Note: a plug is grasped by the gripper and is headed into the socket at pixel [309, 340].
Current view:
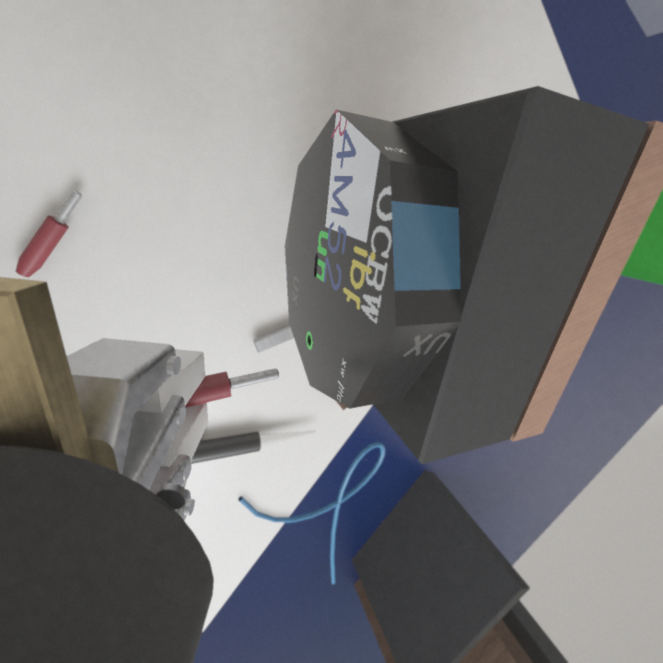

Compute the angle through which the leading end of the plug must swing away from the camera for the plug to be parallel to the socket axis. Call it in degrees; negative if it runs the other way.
-1

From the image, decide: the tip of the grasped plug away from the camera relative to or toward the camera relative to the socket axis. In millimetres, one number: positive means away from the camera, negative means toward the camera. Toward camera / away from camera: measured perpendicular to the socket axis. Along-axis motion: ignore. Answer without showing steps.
-3.8

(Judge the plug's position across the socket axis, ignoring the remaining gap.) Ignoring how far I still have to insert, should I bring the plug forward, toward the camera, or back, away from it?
I should bring it back.

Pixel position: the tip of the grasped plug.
(278, 373)

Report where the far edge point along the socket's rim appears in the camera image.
(307, 340)

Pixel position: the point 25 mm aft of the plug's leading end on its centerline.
(207, 388)

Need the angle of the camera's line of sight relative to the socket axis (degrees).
71°

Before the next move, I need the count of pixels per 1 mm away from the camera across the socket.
0.8

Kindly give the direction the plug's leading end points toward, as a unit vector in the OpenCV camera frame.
[0.90, -0.16, 0.40]

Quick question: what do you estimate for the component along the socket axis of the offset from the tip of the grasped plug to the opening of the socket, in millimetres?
14.9 mm

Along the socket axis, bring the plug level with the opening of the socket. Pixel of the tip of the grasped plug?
(315, 368)

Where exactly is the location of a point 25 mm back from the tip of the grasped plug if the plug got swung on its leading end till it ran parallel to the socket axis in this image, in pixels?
(206, 381)
